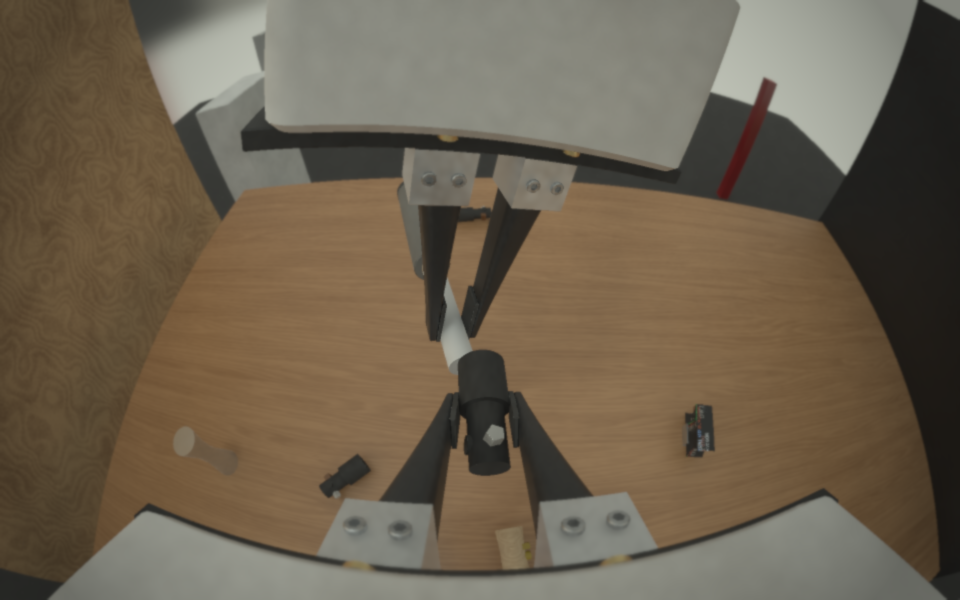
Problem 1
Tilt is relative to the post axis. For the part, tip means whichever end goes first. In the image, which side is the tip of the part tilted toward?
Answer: Right
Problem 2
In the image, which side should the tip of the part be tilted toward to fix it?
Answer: Left
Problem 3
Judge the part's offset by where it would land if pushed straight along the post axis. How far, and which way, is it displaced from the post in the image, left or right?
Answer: 6.8 mm right
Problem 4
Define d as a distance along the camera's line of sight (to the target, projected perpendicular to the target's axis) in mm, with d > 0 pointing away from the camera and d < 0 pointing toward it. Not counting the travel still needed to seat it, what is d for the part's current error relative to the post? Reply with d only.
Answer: -1.1
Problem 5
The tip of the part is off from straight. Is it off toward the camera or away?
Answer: away
